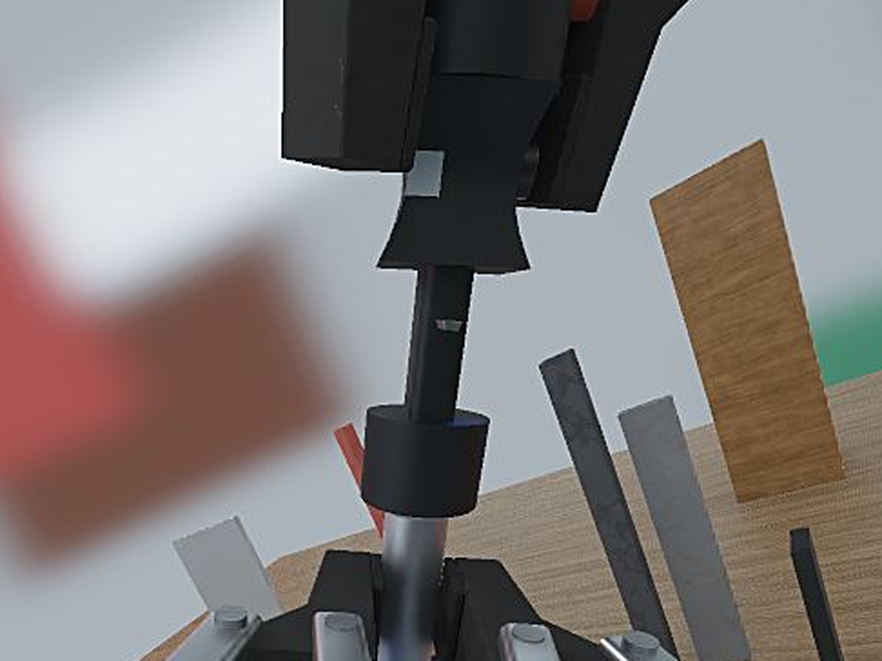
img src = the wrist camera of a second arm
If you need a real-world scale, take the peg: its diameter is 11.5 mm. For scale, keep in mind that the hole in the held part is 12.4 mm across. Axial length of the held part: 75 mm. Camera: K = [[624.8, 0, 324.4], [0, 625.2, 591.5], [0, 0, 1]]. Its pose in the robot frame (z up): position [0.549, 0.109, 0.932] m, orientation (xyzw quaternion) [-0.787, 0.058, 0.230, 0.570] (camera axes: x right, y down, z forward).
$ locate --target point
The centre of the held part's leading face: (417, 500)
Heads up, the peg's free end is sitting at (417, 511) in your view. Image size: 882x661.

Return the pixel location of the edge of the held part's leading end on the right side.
(475, 506)
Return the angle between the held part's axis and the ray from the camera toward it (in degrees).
74 degrees
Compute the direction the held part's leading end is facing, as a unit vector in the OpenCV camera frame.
[-0.05, 0.90, 0.42]
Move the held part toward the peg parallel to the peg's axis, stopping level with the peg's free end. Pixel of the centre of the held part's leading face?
(415, 516)
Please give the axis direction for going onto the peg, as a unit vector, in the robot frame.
[-0.48, 0.02, -0.88]
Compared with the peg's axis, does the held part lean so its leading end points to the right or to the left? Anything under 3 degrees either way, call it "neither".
neither
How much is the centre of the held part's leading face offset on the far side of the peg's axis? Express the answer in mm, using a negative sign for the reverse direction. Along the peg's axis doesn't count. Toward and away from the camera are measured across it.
-3.6
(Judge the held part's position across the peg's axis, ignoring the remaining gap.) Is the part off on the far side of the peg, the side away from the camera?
No
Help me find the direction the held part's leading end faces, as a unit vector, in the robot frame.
[-0.49, 0.07, -0.87]
